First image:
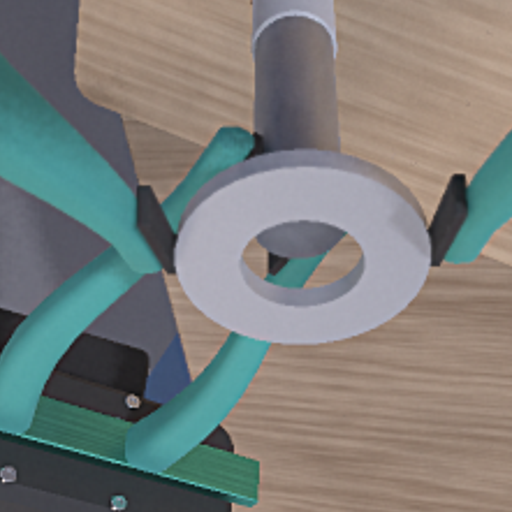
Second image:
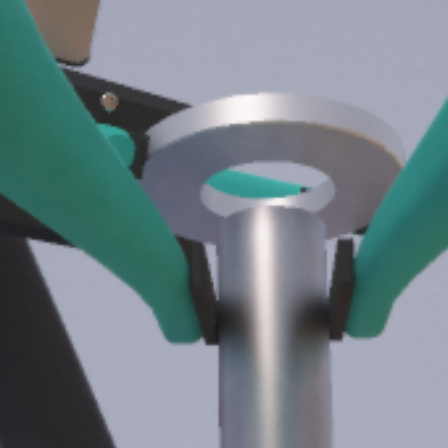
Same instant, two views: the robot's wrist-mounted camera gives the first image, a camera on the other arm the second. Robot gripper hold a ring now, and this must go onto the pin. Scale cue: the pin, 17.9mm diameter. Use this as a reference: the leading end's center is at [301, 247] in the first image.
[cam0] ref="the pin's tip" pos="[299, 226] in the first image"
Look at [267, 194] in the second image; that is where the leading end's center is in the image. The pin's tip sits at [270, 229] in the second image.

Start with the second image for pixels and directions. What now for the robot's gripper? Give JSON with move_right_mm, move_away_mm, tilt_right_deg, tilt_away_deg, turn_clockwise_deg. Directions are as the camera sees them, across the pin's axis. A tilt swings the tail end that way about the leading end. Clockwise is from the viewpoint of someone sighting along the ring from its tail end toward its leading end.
{"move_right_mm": 0.4, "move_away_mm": -1.3, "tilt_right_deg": 0, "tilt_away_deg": 0, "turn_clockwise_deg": 0}
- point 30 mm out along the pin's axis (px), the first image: [302, 351]
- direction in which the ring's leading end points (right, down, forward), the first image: [0.01, -0.80, 0.60]
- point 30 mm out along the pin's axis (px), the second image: [266, 65]
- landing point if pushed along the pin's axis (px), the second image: [268, 233]
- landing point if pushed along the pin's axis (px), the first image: [301, 221]
